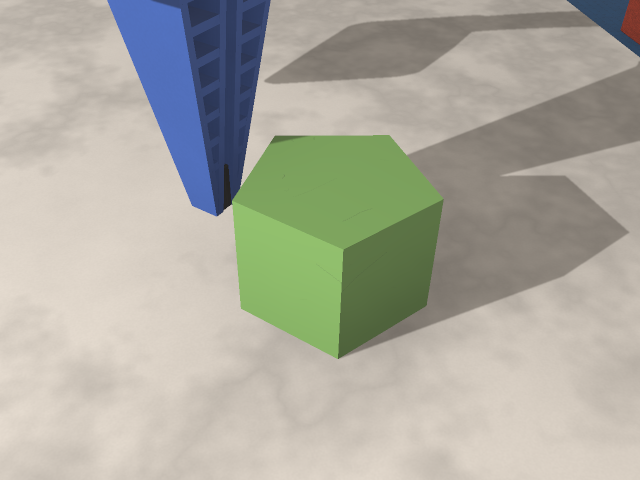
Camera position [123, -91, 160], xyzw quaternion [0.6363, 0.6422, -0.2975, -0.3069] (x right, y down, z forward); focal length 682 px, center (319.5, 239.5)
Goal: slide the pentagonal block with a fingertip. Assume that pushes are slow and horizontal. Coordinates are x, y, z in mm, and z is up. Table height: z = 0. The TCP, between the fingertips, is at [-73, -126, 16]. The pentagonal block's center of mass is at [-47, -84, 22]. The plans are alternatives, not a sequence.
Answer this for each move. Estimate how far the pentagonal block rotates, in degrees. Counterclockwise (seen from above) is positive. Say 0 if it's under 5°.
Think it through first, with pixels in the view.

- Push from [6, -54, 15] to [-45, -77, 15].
Center of mass: [334, 236]
Path: [450, 381] to [356, 256]
Looking along the push, its line passes 6 mm right of the center of mass.
Pushing on the right turns it counterclockwise.
Answer: 19

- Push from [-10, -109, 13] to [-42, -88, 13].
Center of mass: [334, 236]
Path: [247, 341] to [321, 266]
Looking along the push, its line passes 1 mm left of the center of mass.
That leaves almost no lever to turn it.
Answer: 0
